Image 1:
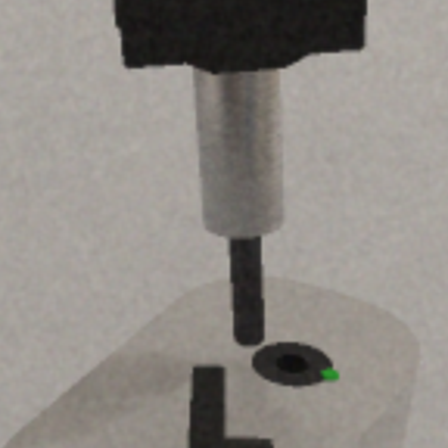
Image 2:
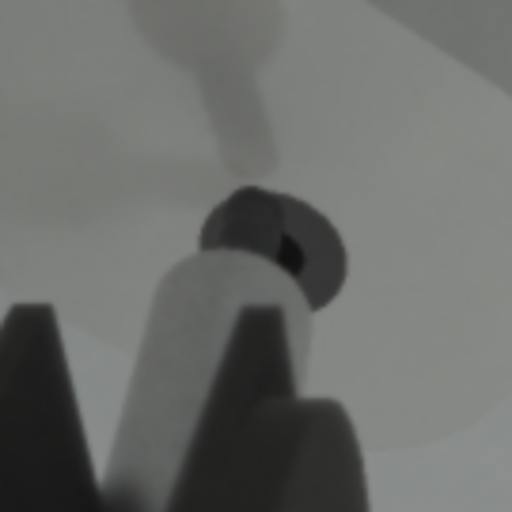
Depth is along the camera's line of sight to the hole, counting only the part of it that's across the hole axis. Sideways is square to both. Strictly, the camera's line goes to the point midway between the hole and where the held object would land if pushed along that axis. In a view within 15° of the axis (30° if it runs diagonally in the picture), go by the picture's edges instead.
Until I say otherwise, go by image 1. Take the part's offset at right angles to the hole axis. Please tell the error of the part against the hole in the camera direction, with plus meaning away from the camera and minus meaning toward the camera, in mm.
-0.9 mm
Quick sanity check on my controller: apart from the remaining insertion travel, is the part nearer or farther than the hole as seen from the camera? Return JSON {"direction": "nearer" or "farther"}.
{"direction": "nearer"}
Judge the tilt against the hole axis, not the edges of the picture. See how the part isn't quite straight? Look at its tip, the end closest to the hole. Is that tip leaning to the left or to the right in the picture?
Right
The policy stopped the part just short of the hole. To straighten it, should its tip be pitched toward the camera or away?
Its tip should be pitched away from the camera.
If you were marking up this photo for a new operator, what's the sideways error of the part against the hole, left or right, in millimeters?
Left, 5.0 mm
